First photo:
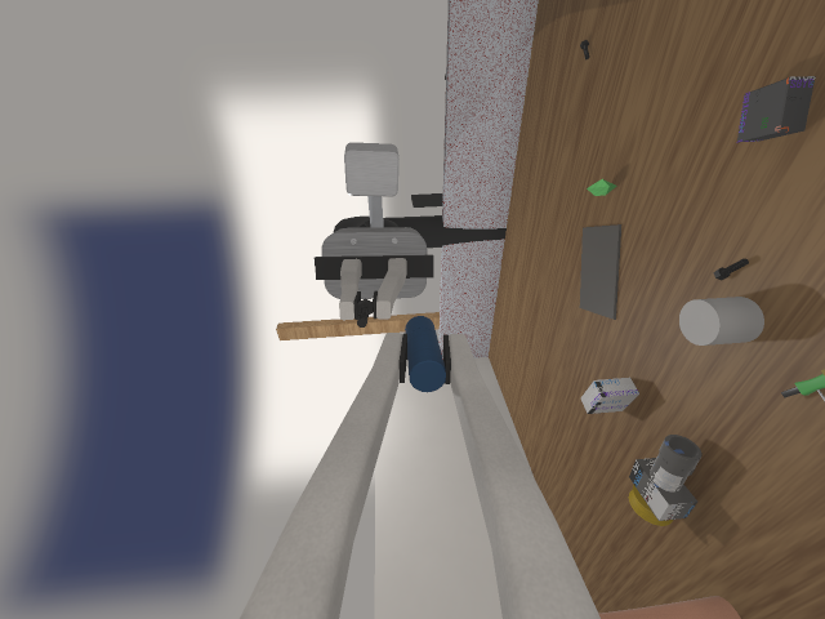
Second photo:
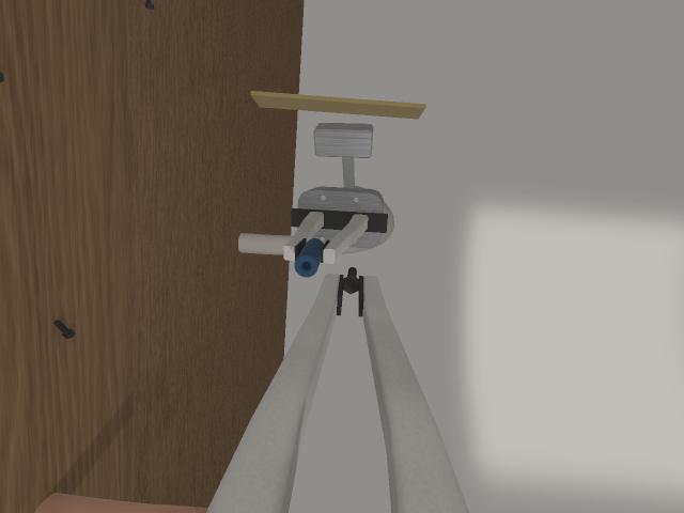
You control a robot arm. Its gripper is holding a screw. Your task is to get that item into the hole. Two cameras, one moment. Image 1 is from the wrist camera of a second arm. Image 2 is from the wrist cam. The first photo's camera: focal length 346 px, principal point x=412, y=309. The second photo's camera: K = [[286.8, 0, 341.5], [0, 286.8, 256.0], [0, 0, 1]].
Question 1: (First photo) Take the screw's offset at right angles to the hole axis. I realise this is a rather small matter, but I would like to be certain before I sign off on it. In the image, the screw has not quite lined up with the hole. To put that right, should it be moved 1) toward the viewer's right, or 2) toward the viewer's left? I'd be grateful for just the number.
1

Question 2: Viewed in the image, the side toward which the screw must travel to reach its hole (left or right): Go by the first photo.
Right
